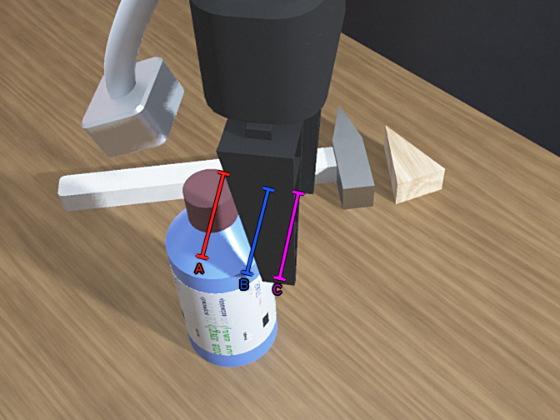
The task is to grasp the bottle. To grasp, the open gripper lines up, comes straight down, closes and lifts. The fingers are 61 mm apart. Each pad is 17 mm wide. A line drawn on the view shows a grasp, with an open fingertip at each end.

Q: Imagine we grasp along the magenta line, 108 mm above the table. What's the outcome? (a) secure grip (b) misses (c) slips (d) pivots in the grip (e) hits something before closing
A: b
